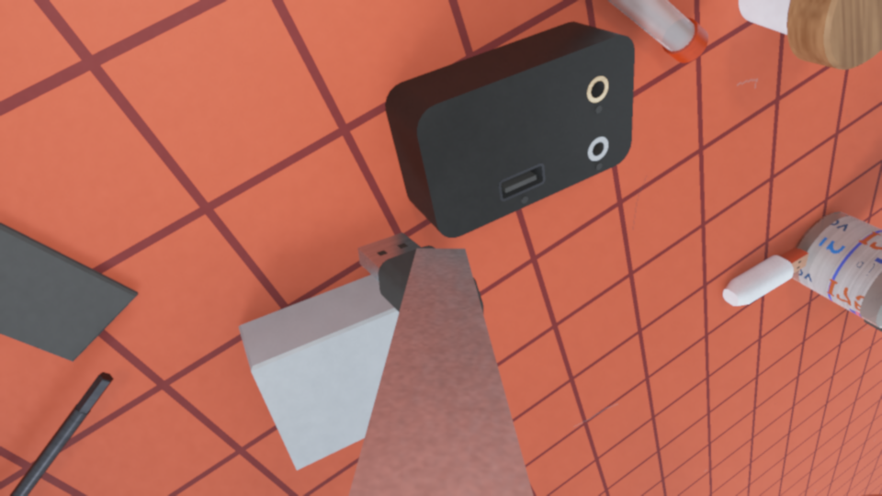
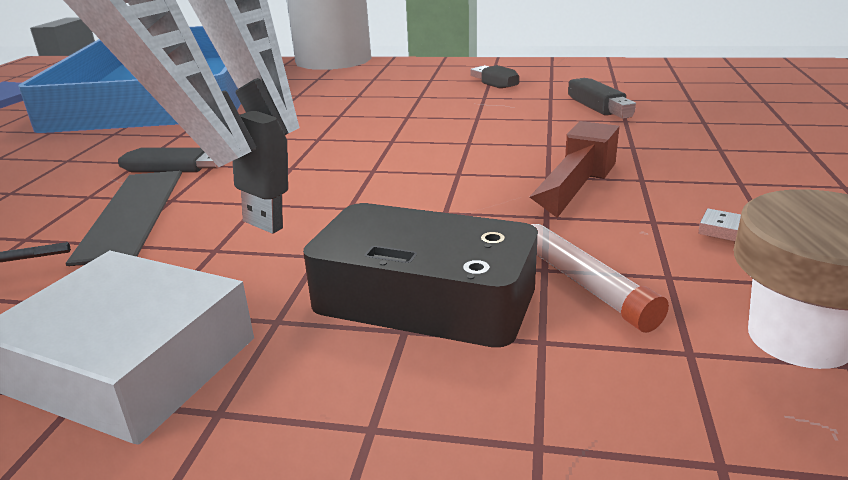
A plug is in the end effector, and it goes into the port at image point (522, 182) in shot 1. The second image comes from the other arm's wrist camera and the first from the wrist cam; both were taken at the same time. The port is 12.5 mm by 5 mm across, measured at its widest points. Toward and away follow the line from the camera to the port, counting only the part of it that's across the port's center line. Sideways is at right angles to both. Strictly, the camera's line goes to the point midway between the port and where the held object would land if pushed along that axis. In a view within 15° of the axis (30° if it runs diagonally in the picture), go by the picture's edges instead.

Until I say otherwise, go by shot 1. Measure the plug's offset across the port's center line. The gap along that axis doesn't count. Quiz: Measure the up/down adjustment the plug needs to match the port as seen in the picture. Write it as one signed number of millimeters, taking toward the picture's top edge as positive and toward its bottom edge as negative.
+35.5 mm

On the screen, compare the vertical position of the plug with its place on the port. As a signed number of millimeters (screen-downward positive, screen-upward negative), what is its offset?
+35.5 mm

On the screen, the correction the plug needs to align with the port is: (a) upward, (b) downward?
(a) upward

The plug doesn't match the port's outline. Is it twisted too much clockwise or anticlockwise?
clockwise

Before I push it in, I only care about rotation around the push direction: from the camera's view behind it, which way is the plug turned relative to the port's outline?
Clockwise

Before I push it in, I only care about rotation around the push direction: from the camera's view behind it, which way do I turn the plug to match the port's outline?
Counterclockwise

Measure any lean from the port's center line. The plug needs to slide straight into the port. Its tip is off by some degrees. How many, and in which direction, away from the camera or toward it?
3.1 degrees, toward the camera.

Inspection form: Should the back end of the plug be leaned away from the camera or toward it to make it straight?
The back end should be leaned 3.1° toward the camera.

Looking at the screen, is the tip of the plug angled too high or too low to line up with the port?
Too low

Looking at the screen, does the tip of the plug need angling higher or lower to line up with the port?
Higher

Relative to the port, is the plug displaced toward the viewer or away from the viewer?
Toward the viewer

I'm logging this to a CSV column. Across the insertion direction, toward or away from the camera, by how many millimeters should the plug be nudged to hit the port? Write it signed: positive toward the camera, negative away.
-20.9

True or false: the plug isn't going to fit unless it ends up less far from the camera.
False
